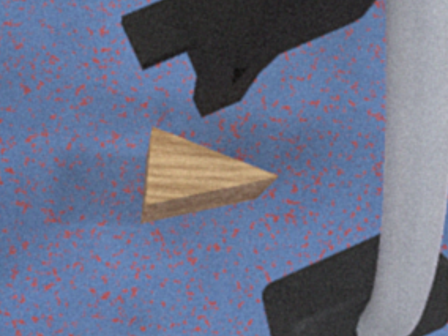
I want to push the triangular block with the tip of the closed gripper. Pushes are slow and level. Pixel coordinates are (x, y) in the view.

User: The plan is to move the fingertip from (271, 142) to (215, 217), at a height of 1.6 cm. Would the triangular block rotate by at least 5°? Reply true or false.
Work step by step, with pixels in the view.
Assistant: In the view, it goes mostly down.
The center of mass is at (186, 181). Projected to the push's height, it's at (184, 185).
The push's line passes right of the center of mass.
Pushing down, right of the center of mass, turns it clockwise.
Answer: true
